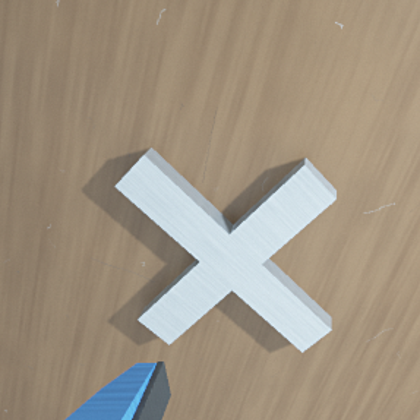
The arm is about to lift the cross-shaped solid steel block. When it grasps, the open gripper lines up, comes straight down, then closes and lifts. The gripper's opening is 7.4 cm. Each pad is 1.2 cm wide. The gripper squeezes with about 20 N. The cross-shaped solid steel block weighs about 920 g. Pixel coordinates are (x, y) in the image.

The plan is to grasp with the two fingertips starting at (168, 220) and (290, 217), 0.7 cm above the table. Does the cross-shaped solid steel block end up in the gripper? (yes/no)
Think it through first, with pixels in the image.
Way in: a finger hits the cross-shaped solid steel block at (291, 213).
Answer: no
